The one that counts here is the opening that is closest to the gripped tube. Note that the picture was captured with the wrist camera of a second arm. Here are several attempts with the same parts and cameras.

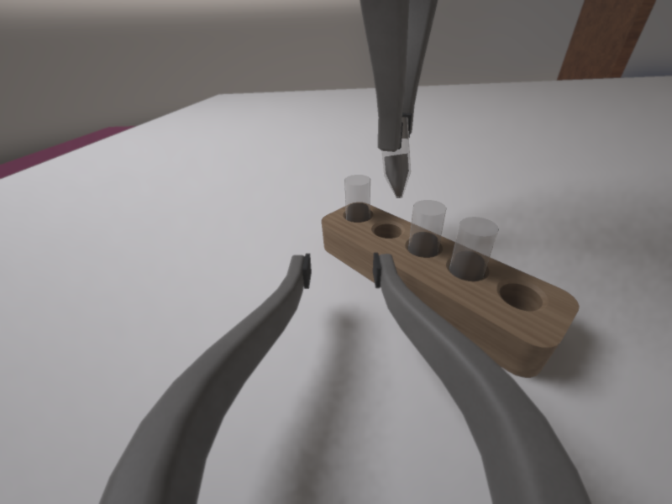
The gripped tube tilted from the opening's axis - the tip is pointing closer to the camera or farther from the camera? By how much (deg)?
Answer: Closer, 17°
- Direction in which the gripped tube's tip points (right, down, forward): [0.14, 0.94, 0.31]

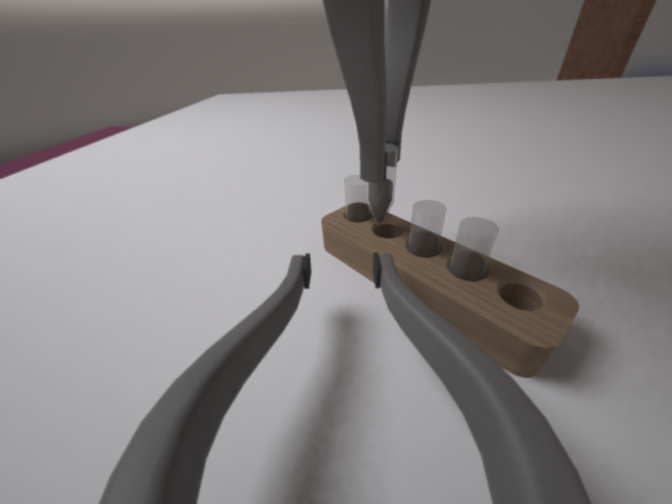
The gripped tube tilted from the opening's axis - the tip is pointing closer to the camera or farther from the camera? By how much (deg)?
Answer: 0°
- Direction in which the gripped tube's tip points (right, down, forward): [0.05, 0.80, 0.60]

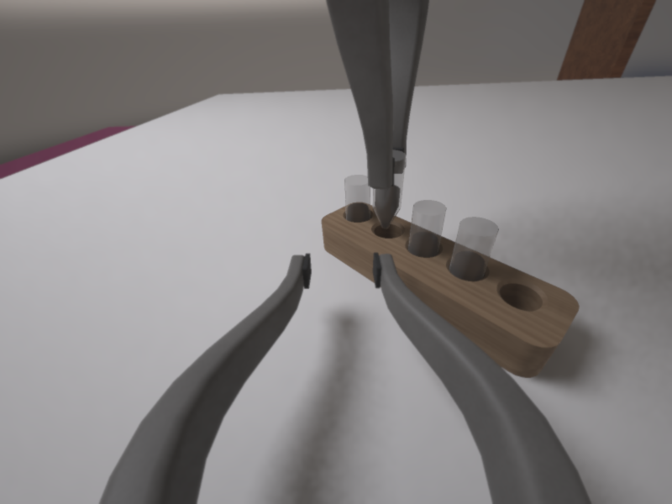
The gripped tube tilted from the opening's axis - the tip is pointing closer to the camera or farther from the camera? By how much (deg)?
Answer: Farther, 2°
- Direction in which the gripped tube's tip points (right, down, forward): [0.04, 0.77, 0.63]

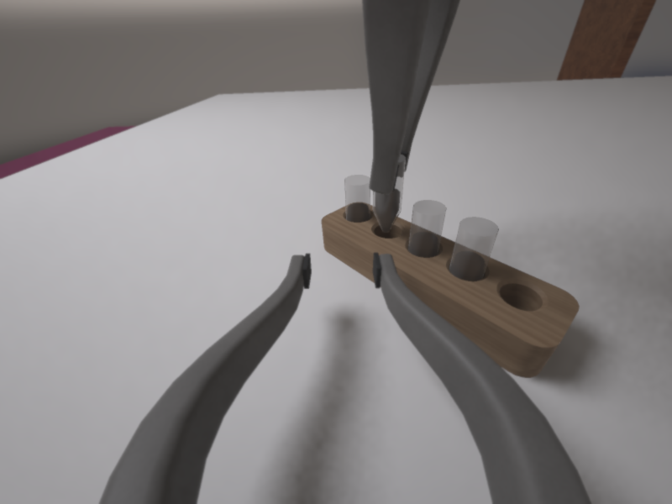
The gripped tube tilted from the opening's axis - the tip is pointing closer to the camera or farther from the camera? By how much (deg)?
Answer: 0°
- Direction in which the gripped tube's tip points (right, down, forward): [0.05, 0.80, 0.60]
